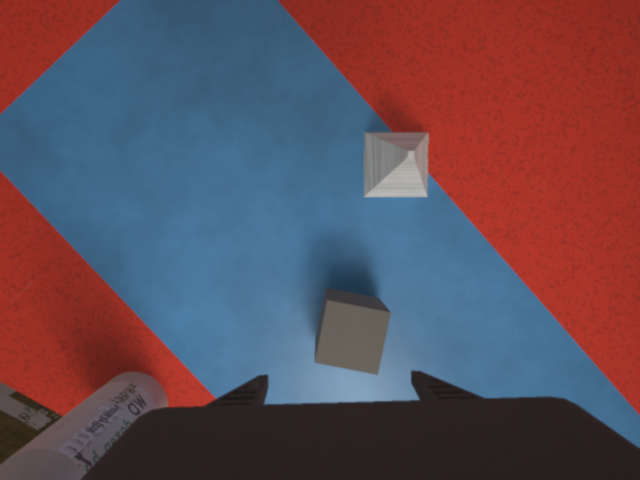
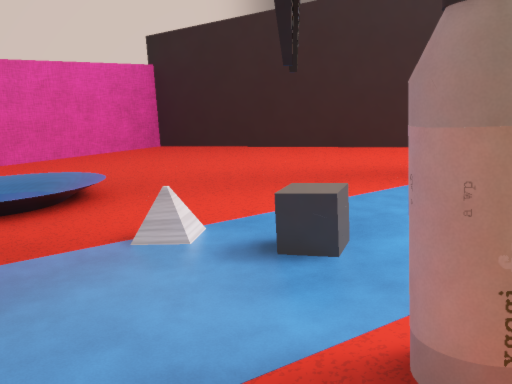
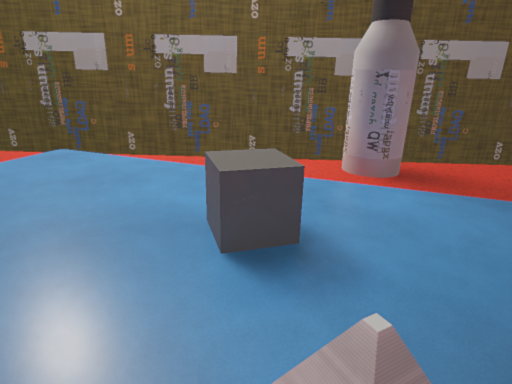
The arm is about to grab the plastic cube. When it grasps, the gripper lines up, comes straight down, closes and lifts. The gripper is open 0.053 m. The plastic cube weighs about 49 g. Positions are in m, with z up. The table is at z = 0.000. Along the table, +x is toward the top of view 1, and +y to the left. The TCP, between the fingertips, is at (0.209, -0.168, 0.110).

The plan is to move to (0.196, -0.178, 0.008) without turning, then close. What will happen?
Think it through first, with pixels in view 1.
Open fingertips: (305, 329) and (384, 327)
Their height above the table: 0.008 m
Way in: clear.
The fingers overlap it by 0.030 m from their tips.
Width at the pads: 0.039 m
Once gripped, the pads press on it about 10° from head-on.
Weight: about 49 g
Center of mass: (349, 327), 0.004 m horizontally from the middle of where it's gripped
The pads can hold that.
Answer: It's held firmly, and lifts cleanly.

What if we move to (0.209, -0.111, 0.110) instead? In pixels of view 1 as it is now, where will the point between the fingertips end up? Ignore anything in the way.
(185, 379)

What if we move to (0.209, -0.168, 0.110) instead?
(339, 380)

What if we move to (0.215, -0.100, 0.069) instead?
(193, 330)

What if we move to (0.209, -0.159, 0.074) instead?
(315, 344)

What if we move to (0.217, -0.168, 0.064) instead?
(333, 322)

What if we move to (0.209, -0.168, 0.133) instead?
(344, 413)
